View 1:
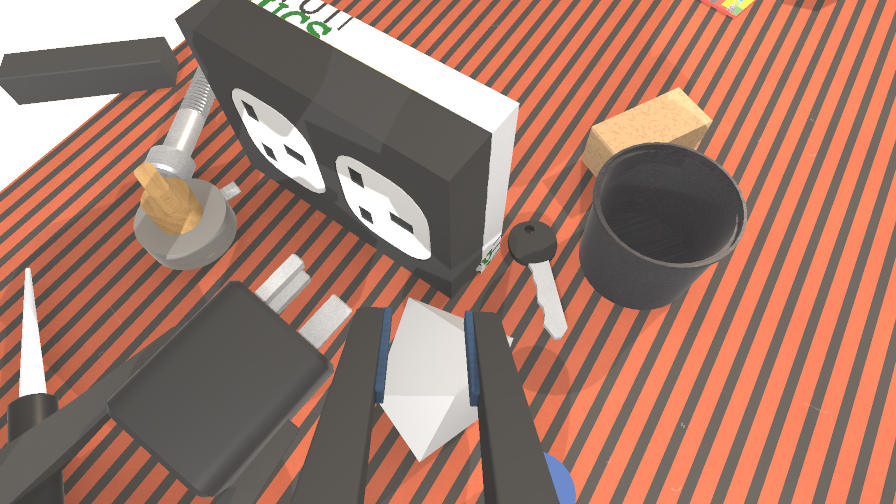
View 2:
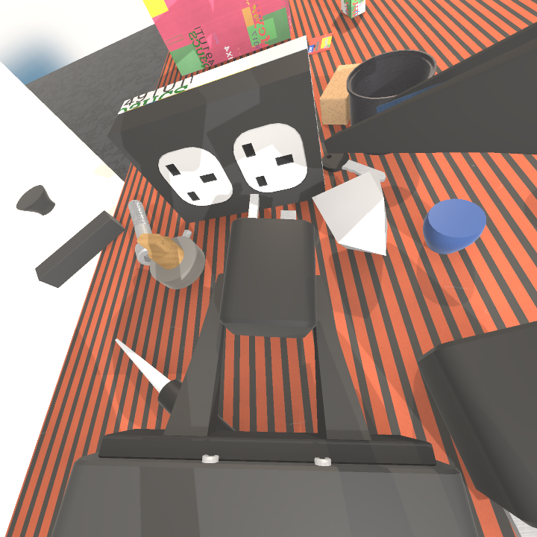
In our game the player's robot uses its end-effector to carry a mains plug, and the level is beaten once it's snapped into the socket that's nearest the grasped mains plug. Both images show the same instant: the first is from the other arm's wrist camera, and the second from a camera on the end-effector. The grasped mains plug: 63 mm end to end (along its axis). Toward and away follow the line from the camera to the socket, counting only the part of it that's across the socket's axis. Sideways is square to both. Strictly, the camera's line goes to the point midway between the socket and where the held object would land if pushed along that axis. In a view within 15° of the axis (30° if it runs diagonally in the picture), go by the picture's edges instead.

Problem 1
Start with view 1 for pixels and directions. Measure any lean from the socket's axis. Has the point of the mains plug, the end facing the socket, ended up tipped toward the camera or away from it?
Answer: Toward the camera

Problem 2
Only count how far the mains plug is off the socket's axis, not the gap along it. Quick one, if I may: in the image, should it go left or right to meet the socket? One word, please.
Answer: left

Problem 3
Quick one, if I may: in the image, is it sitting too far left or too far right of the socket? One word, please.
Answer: right

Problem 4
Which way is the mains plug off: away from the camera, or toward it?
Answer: away
